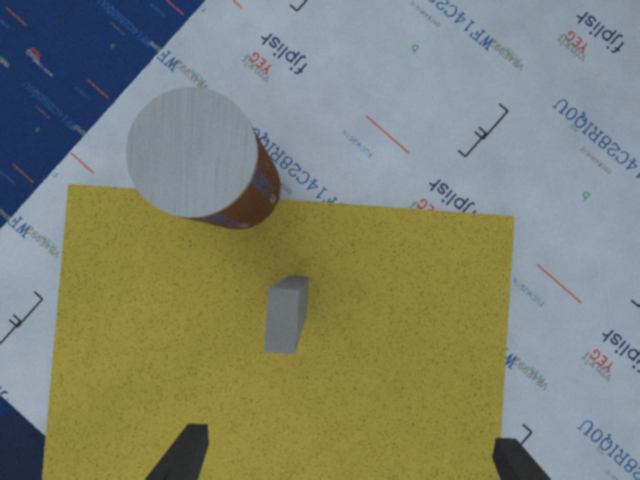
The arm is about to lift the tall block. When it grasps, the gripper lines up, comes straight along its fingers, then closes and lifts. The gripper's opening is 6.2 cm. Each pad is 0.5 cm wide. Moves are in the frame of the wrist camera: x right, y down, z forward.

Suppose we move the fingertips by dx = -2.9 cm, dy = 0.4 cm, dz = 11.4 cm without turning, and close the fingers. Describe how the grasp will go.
The fingers miss it, and close on air.

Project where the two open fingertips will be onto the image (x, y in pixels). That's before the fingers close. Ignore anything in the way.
(206, 339) and (337, 344)

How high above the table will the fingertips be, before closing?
13.2 cm
